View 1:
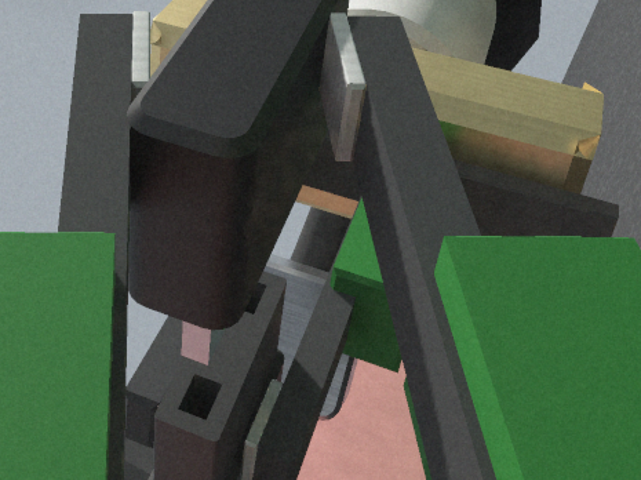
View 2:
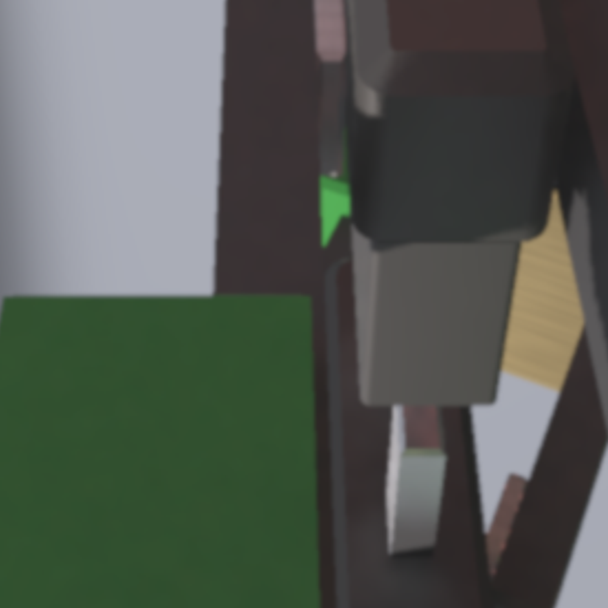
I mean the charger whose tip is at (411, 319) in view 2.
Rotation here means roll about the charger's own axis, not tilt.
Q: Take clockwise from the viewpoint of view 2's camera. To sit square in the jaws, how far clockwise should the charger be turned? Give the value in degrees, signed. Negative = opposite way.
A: 24.0

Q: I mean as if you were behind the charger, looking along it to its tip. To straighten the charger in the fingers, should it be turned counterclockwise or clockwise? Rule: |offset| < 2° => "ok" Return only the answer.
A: Counterclockwise
